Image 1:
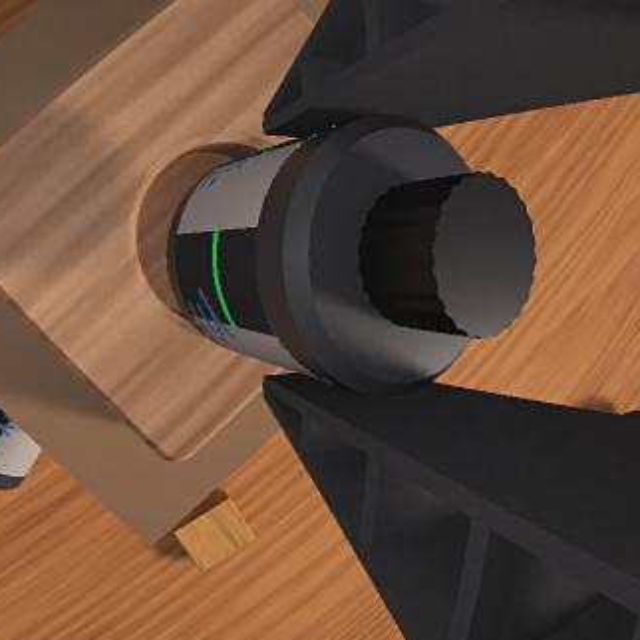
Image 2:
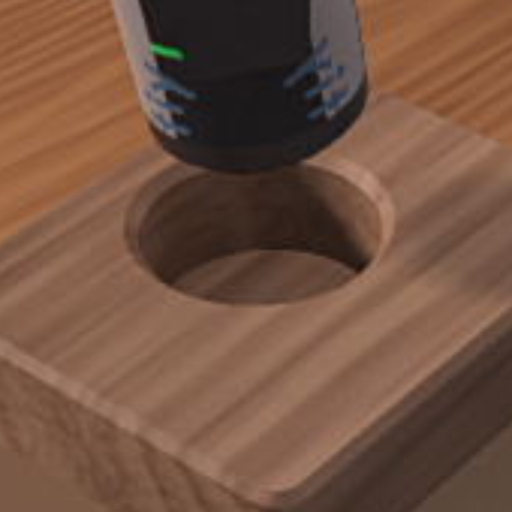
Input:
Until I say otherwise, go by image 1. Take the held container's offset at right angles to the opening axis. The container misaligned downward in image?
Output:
Yes

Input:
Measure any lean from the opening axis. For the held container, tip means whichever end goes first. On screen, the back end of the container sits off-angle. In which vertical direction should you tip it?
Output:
Down

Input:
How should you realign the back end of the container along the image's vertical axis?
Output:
Tilt it down

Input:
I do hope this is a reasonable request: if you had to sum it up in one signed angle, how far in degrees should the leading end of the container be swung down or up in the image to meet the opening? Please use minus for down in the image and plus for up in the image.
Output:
+3°

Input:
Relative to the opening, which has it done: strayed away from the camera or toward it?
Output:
toward

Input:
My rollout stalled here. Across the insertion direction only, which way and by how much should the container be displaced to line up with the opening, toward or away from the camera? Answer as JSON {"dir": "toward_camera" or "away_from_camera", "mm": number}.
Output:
{"dir": "away_from_camera", "mm": 1.3}

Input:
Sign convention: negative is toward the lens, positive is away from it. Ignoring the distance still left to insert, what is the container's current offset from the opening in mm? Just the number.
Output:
-1.3

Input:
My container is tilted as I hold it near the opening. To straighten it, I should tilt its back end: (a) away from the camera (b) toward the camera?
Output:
b

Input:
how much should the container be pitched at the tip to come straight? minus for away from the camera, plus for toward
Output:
-7°

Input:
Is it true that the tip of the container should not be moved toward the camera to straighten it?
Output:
Yes
